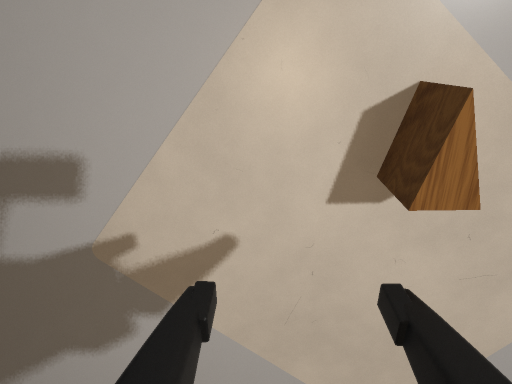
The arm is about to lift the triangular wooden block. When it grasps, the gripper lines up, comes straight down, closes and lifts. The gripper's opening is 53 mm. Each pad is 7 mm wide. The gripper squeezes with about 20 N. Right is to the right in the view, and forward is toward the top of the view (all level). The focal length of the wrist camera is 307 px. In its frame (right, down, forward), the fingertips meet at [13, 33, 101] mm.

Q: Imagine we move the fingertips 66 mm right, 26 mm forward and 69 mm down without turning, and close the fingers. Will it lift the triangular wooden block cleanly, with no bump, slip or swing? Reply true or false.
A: true

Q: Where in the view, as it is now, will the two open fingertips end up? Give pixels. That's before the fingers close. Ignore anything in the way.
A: [366, 157] and [475, 157]
